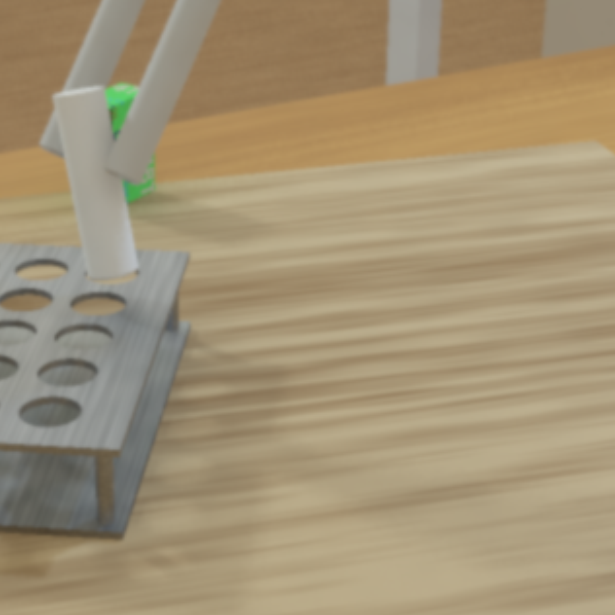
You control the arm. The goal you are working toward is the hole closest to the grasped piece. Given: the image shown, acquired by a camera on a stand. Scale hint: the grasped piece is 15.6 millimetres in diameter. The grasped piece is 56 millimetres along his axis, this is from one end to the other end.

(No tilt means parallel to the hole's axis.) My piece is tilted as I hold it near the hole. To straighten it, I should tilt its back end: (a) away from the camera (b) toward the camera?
b
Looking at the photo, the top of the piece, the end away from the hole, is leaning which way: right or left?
left
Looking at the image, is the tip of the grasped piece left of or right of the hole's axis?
right
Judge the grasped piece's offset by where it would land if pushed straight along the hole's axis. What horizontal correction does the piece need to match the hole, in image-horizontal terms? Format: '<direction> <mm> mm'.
left 5.0 mm
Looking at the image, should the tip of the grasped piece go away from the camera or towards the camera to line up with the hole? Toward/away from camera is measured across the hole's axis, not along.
towards
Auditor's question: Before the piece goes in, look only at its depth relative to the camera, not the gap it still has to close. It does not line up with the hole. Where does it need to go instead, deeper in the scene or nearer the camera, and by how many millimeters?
Nearer the camera, 3.0 mm
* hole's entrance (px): [98, 303]
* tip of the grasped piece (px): [113, 274]
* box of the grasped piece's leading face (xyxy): [91, 268, 136, 280]
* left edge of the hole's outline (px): [70, 304]
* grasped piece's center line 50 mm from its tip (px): [82, 112]
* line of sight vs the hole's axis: 65 degrees
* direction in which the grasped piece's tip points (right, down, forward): [0.17, 0.96, 0.23]
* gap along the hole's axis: 8.1 mm
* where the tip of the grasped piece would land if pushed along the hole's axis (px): [114, 298]
